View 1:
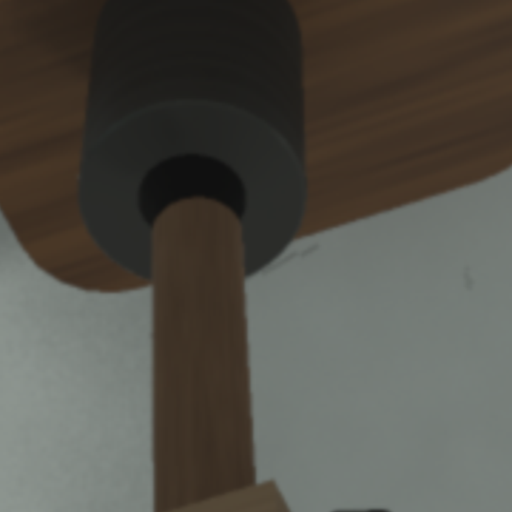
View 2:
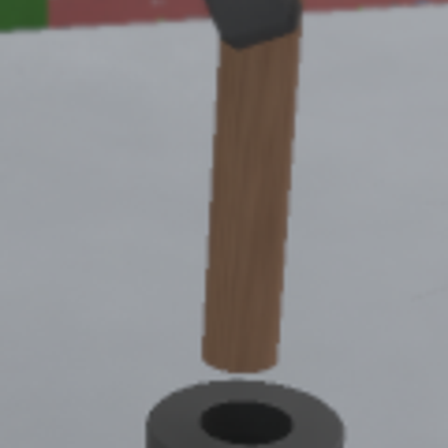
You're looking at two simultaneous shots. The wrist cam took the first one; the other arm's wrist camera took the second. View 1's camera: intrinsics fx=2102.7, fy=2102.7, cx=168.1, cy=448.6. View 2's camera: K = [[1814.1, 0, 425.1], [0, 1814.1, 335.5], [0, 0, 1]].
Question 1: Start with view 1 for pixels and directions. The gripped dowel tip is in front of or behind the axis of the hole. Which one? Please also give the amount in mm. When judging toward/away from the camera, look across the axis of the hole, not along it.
1.4 mm in front
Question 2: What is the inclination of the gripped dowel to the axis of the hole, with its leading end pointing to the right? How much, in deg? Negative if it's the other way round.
-2.2
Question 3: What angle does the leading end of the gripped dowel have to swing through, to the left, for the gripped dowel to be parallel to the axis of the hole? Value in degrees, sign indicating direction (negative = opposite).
-2.2
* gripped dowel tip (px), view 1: (197, 234)
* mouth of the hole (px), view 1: (191, 199)
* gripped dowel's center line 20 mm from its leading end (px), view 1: (200, 367)
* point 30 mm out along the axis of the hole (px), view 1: (184, 394)
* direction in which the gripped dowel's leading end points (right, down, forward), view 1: [-0.01, -0.67, 0.74]
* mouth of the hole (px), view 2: (246, 422)
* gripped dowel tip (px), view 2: (239, 358)
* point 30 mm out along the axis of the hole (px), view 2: (261, 178)
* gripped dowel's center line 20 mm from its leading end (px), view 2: (250, 191)
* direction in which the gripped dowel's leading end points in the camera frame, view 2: [-0.10, 0.92, 0.38]
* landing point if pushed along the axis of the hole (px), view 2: (236, 418)
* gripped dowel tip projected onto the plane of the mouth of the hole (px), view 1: (198, 188)
